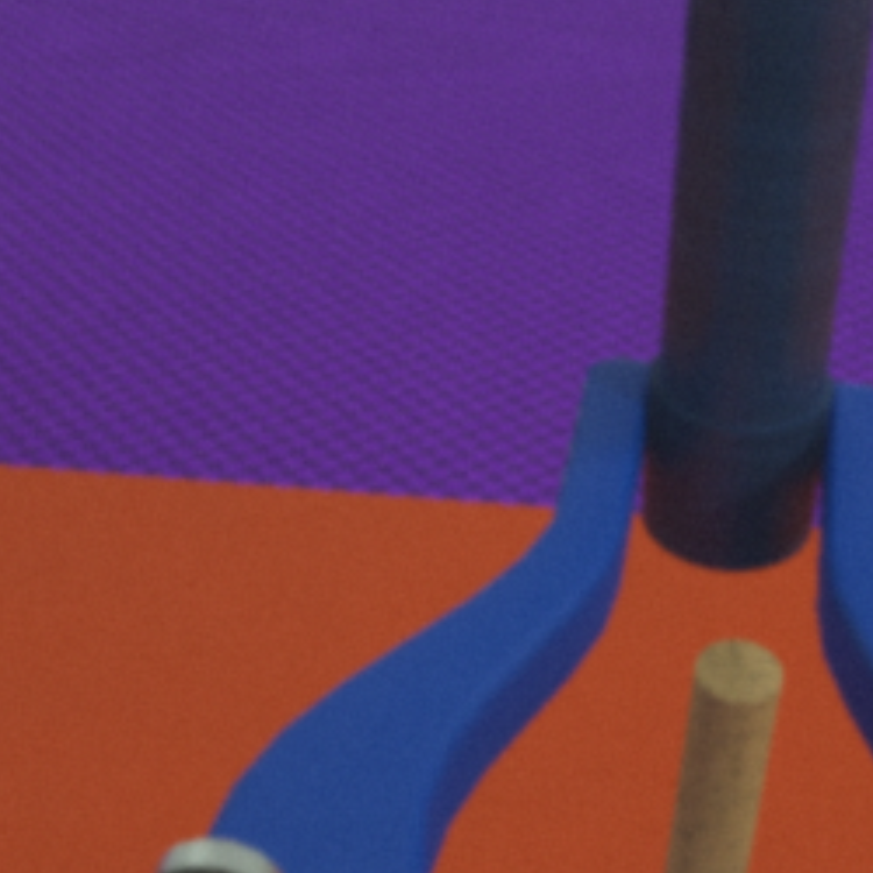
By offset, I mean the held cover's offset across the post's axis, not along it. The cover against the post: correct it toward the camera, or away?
toward the camera

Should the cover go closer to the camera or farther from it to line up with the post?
Closer

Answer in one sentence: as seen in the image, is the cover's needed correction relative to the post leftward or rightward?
Its needed correction is rightward.

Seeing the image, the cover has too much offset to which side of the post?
The left

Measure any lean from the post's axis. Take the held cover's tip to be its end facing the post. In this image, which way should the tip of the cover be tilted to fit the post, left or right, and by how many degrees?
Left, 2 degrees

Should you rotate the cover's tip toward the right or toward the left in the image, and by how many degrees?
Toward the left, 2°

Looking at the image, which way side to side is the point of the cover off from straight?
Right
